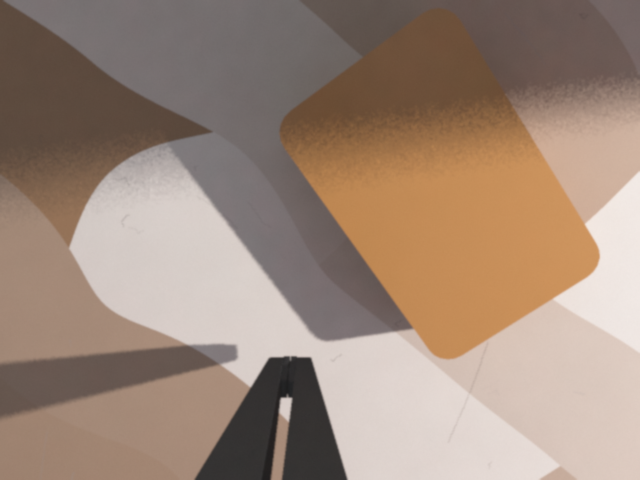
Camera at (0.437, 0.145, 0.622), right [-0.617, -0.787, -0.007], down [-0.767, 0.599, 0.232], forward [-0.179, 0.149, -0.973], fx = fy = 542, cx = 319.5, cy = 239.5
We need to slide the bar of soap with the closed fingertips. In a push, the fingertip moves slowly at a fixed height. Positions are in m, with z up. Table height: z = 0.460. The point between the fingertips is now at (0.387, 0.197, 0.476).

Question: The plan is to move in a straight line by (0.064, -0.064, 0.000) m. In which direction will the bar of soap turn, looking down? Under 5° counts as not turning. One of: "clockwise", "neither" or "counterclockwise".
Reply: clockwise

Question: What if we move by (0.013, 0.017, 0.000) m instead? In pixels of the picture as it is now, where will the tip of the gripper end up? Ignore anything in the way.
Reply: (218, 363)

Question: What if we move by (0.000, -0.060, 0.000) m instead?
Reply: (461, 240)

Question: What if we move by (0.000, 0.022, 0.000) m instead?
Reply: (234, 404)

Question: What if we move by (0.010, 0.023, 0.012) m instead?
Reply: (199, 404)

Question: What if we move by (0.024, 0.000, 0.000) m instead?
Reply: (238, 303)
